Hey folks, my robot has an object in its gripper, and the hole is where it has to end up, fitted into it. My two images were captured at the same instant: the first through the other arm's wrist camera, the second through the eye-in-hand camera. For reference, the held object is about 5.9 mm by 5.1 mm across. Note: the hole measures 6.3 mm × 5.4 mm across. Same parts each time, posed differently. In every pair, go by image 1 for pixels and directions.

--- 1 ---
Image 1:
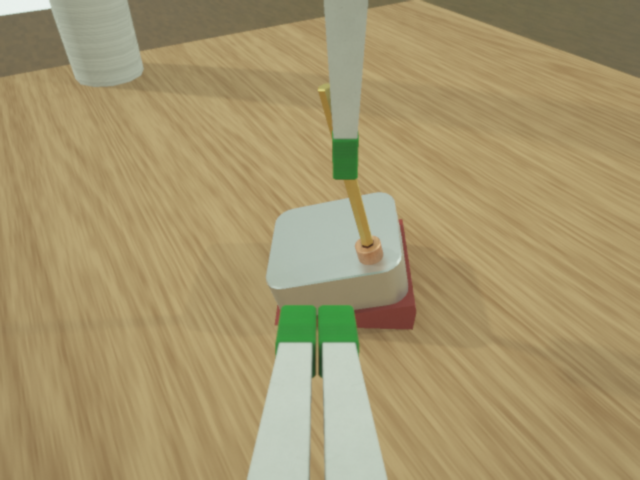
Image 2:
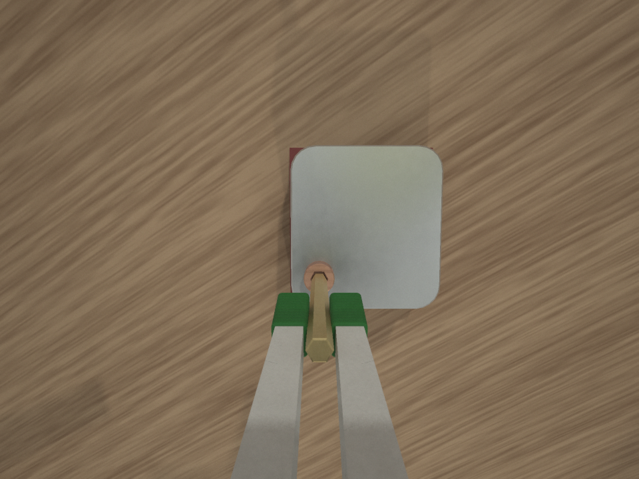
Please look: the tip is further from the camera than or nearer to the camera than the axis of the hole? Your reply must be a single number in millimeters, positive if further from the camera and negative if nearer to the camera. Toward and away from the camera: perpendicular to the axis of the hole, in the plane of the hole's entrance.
0.0
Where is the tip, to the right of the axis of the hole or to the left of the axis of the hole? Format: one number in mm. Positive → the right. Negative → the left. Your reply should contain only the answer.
0.2
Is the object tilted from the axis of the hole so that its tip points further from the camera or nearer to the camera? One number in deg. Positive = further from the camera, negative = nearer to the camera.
0
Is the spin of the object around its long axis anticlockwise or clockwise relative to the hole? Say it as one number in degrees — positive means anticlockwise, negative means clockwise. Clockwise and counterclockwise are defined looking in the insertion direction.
0
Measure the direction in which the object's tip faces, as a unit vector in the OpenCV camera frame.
[0.27, 0.73, 0.63]

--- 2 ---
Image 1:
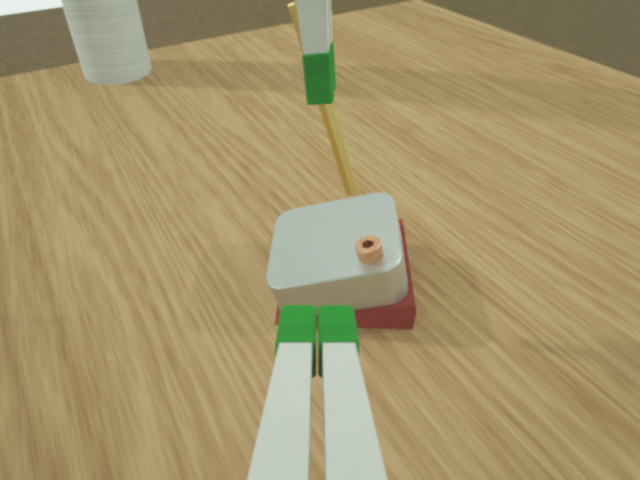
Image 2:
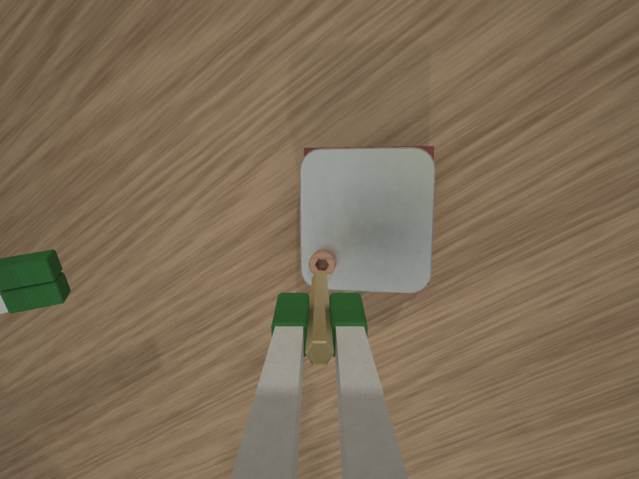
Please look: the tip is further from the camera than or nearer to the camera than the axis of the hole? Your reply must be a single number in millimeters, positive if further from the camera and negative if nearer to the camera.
3.0
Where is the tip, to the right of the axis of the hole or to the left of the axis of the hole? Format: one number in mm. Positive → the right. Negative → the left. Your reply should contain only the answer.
-0.4
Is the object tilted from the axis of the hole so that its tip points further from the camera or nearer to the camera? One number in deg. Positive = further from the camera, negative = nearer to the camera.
-8
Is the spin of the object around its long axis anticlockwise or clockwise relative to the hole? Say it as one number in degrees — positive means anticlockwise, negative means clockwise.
0
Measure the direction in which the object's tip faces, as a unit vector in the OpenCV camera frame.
[0.30, 0.80, 0.52]

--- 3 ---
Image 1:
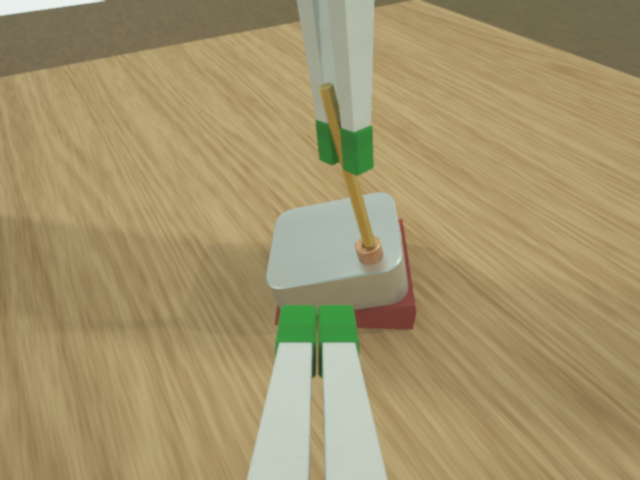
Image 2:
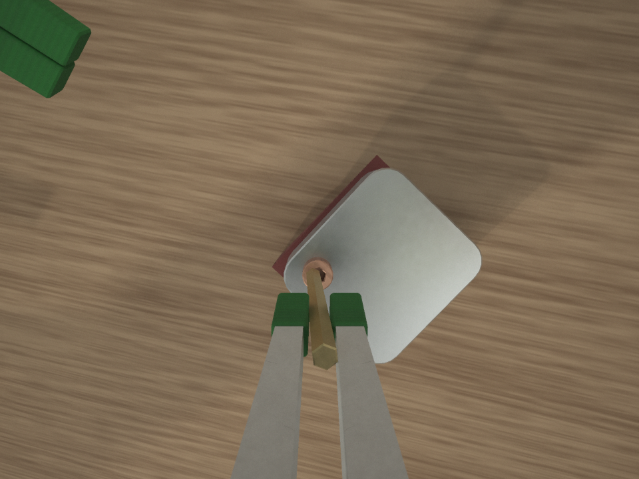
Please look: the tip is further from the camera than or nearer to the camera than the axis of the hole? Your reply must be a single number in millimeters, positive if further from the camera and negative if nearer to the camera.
-1.7
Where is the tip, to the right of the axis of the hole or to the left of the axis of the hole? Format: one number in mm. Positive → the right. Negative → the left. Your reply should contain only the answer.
0.7
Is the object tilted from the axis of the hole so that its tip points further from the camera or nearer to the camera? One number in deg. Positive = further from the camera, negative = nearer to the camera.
-2
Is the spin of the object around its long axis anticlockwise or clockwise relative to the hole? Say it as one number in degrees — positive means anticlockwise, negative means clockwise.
20
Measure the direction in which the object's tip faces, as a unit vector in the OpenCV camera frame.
[0.27, 0.74, 0.61]

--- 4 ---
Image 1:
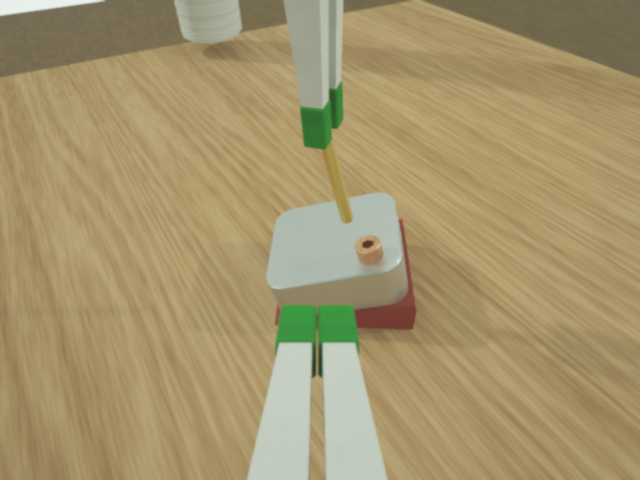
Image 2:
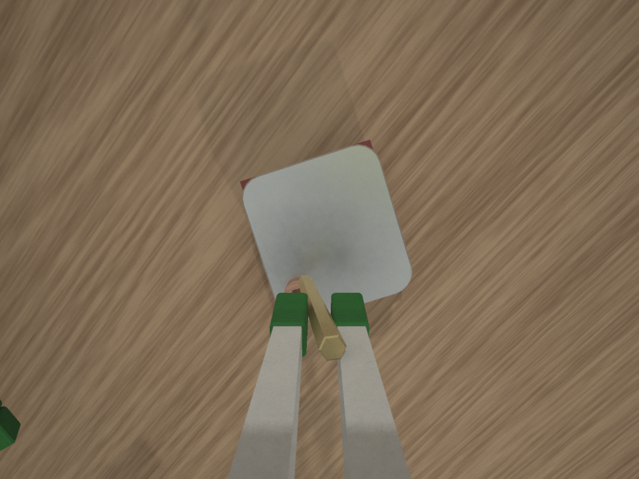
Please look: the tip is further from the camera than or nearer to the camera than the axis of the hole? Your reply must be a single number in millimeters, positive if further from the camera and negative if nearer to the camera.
6.7
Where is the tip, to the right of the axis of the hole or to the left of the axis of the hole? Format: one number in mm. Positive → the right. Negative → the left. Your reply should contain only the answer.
-5.8
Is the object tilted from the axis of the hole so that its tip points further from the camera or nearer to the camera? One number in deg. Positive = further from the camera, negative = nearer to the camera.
-6
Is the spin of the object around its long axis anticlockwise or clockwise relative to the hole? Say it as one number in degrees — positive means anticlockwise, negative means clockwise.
-12
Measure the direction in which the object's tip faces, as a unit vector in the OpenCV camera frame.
[0.26, 0.80, 0.55]

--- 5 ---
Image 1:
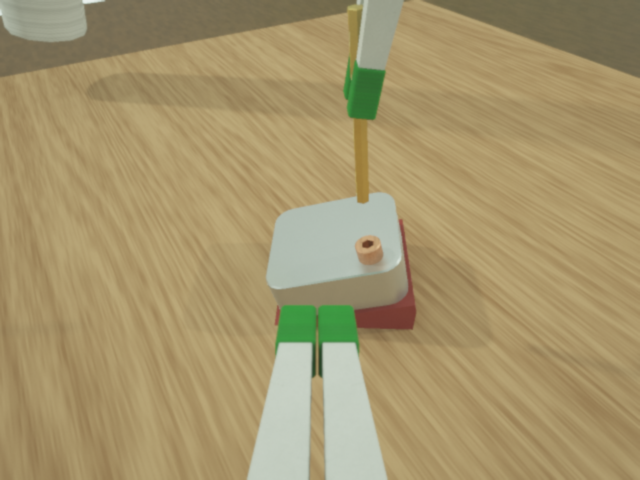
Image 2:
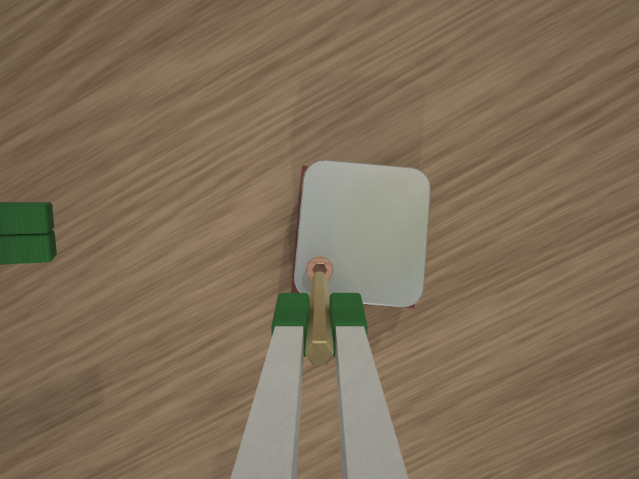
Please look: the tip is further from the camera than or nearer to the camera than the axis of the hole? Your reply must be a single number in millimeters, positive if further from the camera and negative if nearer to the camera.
-0.6
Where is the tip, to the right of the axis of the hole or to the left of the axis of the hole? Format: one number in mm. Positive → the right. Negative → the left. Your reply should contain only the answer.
2.9
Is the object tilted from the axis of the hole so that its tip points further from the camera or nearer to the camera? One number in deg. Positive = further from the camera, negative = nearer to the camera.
1
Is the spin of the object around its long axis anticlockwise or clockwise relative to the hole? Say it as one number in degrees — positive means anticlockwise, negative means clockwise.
5
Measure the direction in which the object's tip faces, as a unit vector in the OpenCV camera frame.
[0.09, 0.74, 0.66]

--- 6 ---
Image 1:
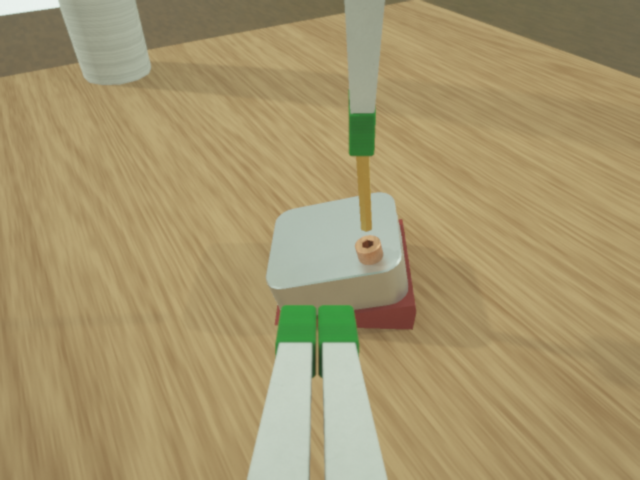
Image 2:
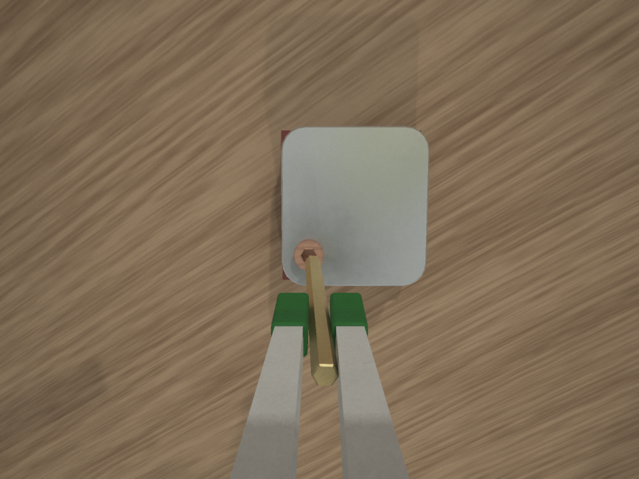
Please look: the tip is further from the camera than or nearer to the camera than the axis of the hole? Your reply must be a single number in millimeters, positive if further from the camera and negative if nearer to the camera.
1.6
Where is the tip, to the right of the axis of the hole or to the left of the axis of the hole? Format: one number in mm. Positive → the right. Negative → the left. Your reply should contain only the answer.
1.4
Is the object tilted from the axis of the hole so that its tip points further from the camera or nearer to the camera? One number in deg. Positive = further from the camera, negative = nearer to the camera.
-2
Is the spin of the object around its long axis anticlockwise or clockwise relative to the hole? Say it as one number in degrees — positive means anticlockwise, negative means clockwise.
-4
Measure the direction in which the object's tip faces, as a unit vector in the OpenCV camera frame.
[0.11, 0.77, 0.62]
